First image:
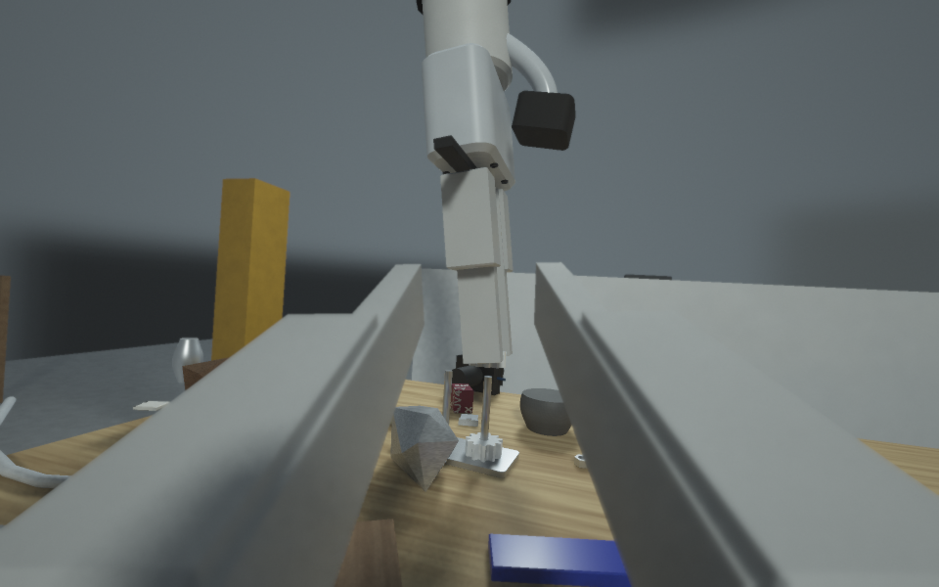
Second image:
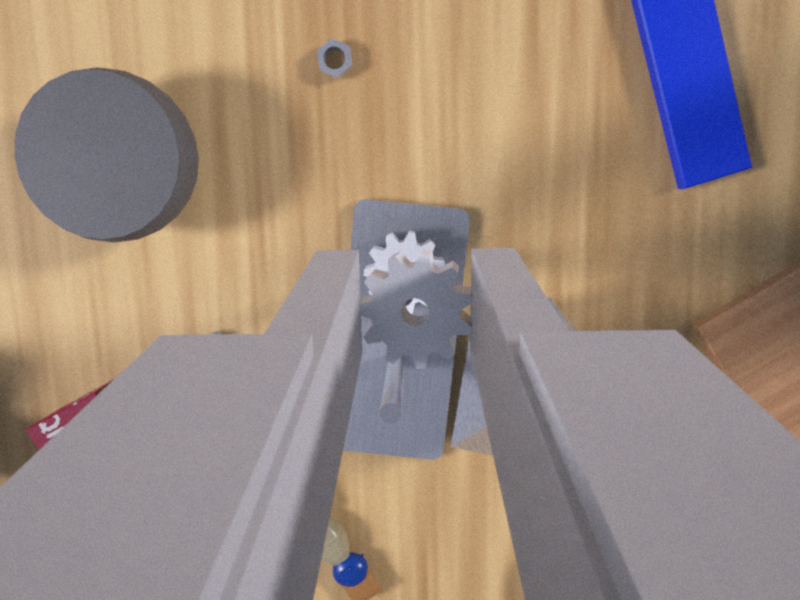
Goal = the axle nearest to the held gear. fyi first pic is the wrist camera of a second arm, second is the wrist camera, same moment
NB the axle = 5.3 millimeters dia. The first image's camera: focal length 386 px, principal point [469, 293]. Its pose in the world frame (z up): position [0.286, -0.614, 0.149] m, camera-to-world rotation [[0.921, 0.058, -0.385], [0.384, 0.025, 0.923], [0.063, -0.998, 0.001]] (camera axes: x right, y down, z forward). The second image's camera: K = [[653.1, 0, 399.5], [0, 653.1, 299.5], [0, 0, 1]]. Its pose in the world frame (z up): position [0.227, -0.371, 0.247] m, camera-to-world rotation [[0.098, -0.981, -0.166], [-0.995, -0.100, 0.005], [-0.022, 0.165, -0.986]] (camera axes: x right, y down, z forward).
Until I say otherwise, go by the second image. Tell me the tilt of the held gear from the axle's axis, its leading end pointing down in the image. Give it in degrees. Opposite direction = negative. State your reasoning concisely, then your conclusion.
Leading end at [418, 303]
10 mm back along its center line: [414, 312]
If it were straight, that would be at [418, 311]
The difference has a component of 1.0 px down in the image
At about 4.69 px/mm, that's 1.0 / 4.69 = 0.2 mm
Its tail end leans asin(0.2 / 10) = 1° that way, so its leading end points up in the image
Answer: -1
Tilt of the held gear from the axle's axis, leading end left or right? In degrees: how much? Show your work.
Leading end at [418, 303]
10 mm back along its center line: [414, 312]
If it were straight, that would be at [418, 311]
The difference has a component of 4.1 px left
At about 4.78 px/mm, that's 4.1 / 4.78 = 0.9 mm
Its tail end leans asin(0.9 / 10) = 5° that way, so its leading end points right
Answer: Right, 5 deg
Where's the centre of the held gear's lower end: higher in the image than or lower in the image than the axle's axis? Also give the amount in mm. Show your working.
Leading end at [418, 303], axle at [402, 295]
Gap along the axis ≈ 7.7 mm
Pushed straight on, it lands at [418, 297]
Its miss has a component of 1.6 px down in the image
Scale that way ≈ 4.18 px/mm
Offset = 1.6 / 4.18 = 0.4 mm
Answer: Lower, 0.4 mm
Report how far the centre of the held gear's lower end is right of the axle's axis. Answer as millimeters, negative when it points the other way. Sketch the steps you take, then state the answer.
Leading end at [418, 303], axle at [402, 295]
Gap along the axis ≈ 7.7 mm
Pushed straight on, it lands at [418, 297]
Its miss has a component of 16.0 px right
Scale that way ≈ 4.24 px/mm
Offset = 16.0 / 4.24 = 3.8 mm
Answer: 3.8
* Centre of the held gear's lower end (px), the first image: [486, 365]
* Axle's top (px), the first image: [488, 376]
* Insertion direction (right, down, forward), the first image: [-0.06, 1.00, 0.00]
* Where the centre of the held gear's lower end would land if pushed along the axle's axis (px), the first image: [486, 377]
